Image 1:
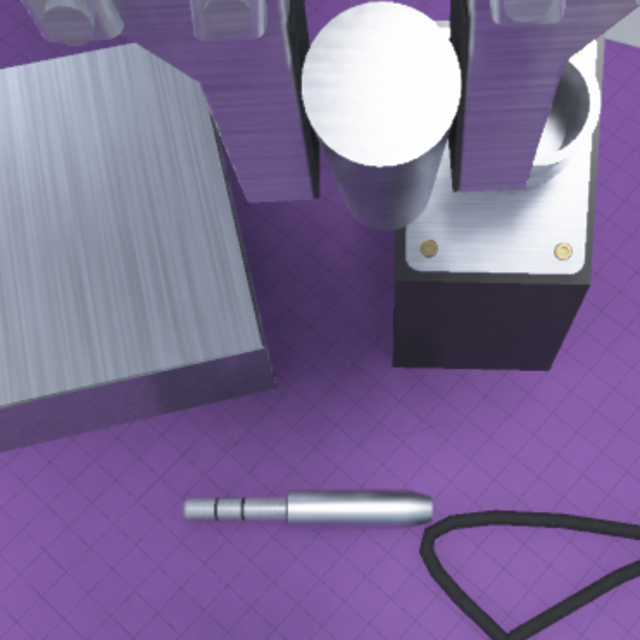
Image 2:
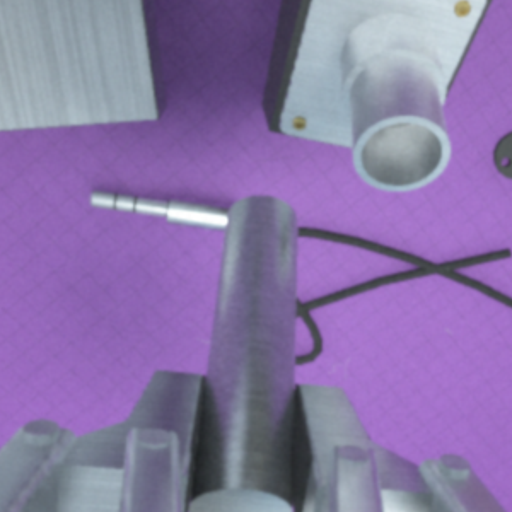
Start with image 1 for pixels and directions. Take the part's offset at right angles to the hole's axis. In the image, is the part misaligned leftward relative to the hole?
Yes
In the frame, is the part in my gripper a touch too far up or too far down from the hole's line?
down
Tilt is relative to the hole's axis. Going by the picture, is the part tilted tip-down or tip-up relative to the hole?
tip-down
